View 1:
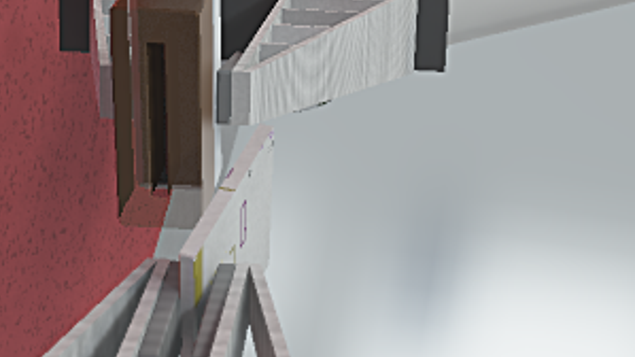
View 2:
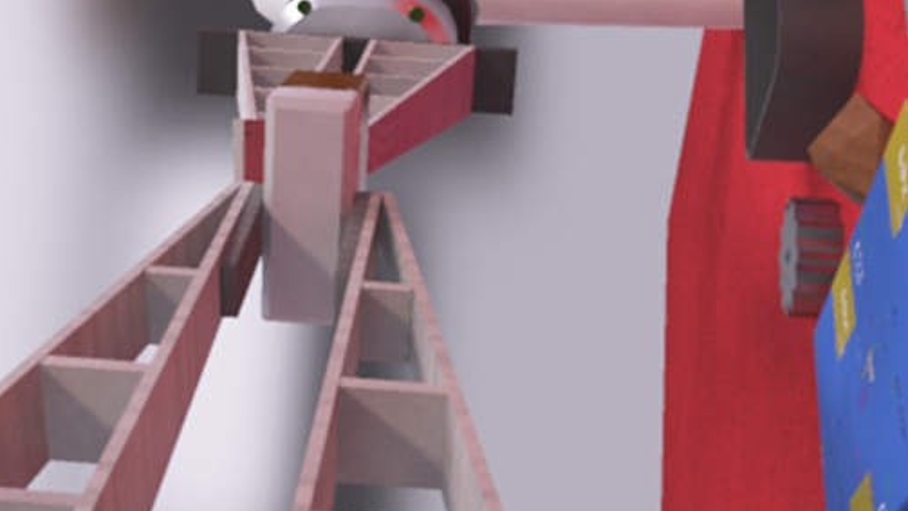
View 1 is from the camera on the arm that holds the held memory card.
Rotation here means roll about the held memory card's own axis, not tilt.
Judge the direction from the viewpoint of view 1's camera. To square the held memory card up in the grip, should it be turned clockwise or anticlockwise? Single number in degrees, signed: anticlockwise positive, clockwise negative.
2.2
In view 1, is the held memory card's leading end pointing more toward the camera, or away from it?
Away
